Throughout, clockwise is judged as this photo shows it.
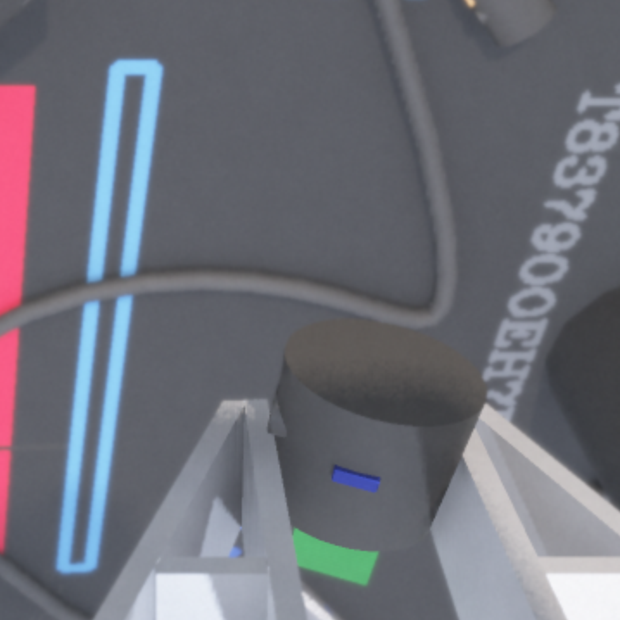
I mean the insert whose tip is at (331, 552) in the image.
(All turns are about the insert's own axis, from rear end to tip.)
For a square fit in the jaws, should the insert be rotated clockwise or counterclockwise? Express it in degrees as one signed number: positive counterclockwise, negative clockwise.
17

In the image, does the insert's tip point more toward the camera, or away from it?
Away

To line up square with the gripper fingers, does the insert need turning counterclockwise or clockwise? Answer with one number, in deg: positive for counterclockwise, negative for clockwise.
17
